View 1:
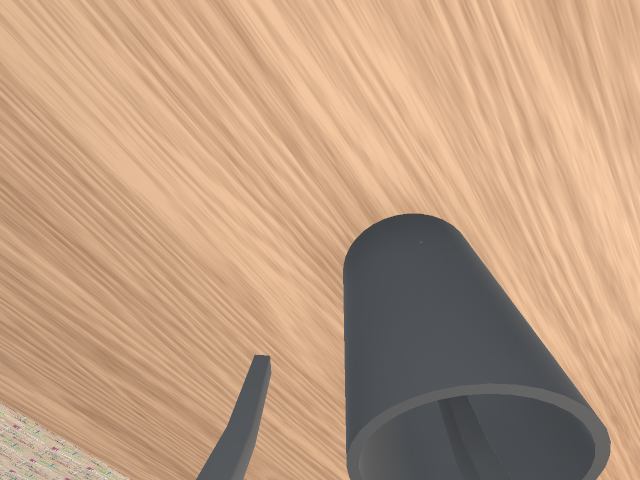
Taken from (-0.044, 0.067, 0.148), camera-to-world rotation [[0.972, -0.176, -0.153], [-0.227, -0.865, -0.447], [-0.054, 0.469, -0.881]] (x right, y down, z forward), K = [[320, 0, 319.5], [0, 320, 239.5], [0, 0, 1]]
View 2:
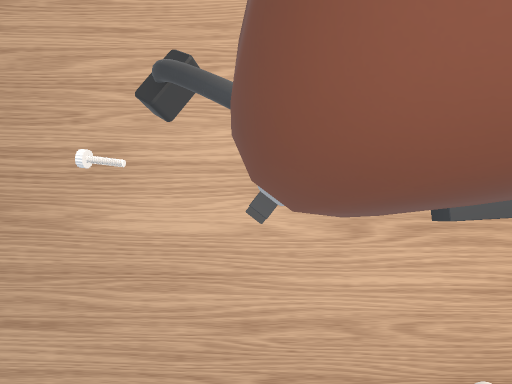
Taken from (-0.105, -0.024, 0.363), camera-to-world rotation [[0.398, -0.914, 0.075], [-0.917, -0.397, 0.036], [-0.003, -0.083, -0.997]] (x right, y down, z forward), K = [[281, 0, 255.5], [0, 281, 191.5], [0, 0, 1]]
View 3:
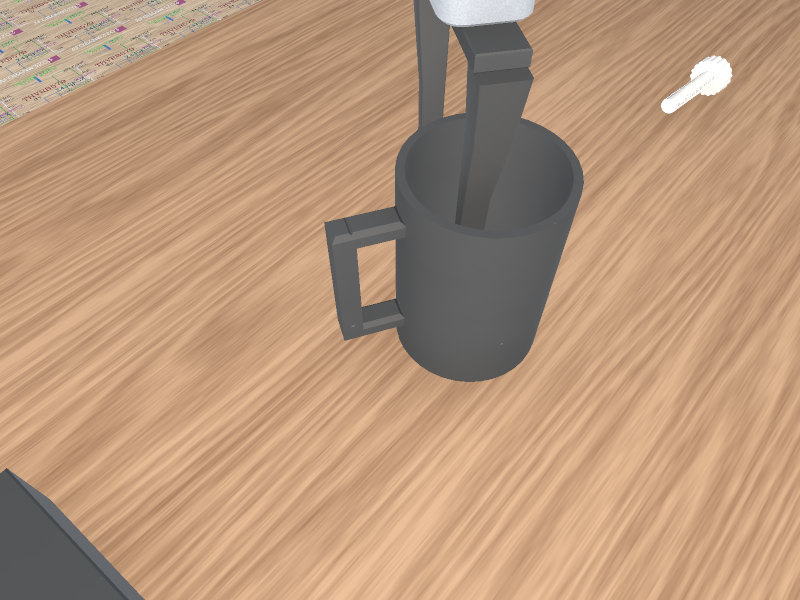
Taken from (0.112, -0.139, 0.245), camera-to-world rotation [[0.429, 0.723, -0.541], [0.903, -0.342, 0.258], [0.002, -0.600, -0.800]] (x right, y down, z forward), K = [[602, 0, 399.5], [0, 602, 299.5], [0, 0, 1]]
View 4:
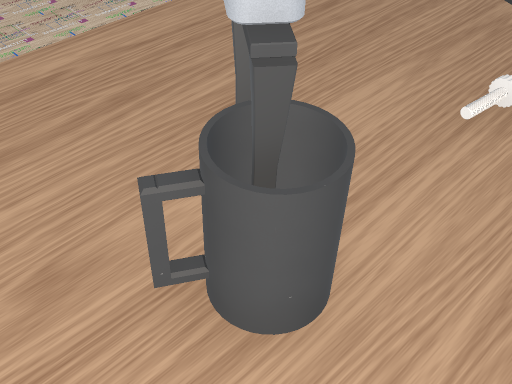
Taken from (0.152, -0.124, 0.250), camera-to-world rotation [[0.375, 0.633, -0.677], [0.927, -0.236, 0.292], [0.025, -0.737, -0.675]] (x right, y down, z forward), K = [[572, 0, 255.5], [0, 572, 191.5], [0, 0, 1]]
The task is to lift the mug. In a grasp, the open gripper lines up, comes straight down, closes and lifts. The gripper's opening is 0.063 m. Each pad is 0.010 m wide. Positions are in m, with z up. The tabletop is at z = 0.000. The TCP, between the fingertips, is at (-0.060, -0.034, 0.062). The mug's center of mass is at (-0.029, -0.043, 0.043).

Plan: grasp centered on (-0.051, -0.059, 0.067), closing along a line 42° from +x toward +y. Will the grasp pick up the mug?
Yes.
